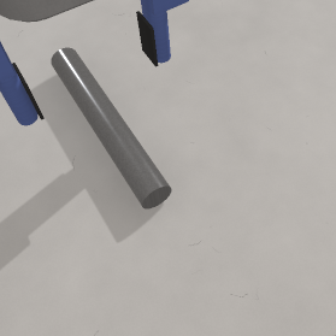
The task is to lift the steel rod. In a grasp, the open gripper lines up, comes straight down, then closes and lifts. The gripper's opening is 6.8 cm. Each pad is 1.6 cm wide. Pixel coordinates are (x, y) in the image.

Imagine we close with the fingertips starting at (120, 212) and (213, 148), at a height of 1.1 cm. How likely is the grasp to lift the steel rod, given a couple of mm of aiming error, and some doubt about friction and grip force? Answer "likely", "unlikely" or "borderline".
borderline
